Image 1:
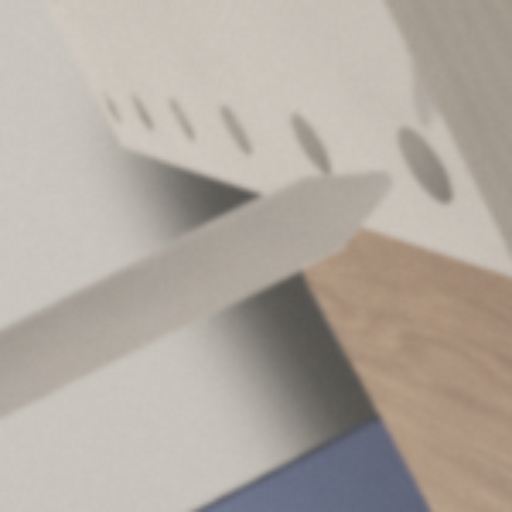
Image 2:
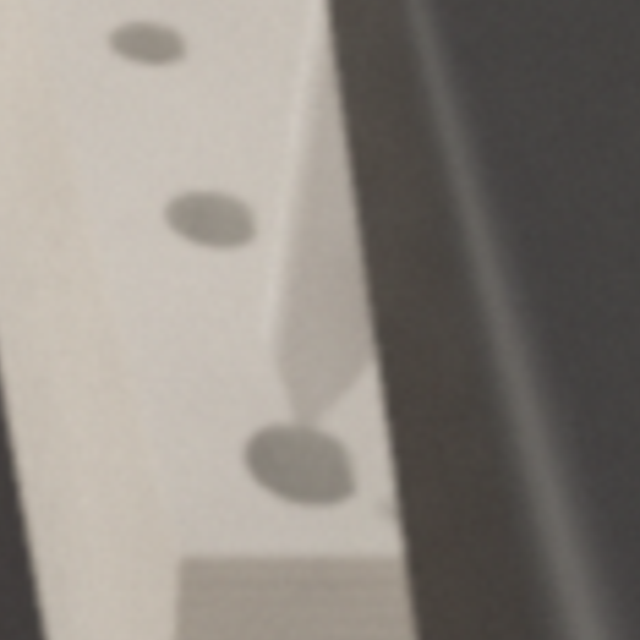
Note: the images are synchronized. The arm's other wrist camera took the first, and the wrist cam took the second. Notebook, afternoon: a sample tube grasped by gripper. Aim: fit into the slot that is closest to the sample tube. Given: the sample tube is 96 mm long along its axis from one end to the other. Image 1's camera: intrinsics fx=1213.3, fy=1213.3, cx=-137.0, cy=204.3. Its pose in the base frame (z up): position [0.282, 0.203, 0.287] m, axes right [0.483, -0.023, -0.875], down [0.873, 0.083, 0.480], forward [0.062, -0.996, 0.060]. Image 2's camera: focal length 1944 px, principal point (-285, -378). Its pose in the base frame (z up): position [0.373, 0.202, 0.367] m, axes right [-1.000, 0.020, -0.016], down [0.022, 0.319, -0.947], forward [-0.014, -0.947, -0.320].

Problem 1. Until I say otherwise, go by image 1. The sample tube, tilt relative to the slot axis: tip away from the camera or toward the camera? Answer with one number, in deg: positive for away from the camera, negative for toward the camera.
3

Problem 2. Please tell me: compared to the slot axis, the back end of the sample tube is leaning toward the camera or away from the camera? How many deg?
toward, 3 degrees

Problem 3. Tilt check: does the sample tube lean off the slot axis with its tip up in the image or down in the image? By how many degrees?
down, 1 degree

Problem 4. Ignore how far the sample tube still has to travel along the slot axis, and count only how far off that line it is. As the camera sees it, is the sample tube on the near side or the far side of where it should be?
the far side
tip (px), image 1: (387, 179)
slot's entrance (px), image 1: (424, 165)
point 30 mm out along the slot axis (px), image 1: (195, 287)
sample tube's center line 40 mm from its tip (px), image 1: (83, 332)
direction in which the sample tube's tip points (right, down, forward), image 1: [0.89, -0.45, -0.02]
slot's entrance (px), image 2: (302, 463)
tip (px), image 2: (305, 418)
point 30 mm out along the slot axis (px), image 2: (330, 182)
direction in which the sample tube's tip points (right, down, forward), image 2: [-0.02, 0.93, 0.35]
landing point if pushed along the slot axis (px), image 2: (302, 454)
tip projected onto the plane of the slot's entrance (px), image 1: (418, 162)

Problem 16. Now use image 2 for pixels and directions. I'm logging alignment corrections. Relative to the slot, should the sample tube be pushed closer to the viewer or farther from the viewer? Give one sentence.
It should be pushed closer to the viewer.

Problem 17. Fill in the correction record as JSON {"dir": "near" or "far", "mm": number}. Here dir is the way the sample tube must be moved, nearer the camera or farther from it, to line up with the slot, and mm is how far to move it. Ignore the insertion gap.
{"dir": "near", "mm": 1.2}

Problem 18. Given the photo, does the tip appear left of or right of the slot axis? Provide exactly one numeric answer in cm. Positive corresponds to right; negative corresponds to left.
-0.01
